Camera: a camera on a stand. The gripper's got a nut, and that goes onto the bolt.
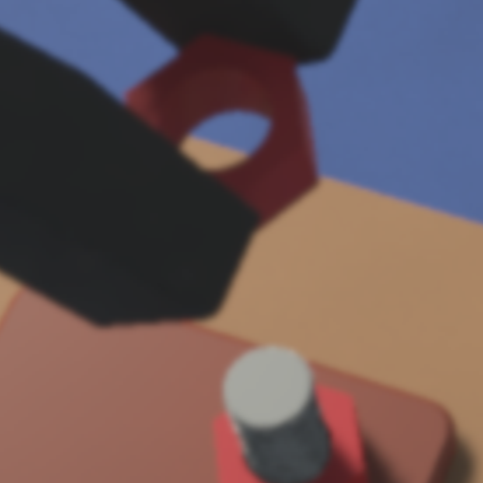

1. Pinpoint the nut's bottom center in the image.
[232, 160]
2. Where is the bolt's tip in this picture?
[267, 386]
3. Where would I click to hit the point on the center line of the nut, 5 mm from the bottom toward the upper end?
[219, 129]
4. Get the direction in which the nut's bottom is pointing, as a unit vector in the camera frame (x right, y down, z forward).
[0.08, 0.51, 0.85]
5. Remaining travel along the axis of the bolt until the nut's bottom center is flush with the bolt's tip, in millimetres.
31.2 mm
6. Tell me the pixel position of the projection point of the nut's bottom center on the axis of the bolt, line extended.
[209, 212]
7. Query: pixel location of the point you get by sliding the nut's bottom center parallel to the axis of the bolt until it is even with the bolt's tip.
[286, 339]
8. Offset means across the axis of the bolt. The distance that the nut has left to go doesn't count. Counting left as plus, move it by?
2.8 mm
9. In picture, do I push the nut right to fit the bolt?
No
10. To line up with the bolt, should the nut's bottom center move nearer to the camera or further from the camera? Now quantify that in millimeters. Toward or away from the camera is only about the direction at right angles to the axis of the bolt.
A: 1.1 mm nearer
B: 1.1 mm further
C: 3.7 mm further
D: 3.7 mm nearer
D
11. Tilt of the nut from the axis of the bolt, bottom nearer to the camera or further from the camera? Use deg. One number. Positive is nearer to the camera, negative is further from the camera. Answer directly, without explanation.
-1.4
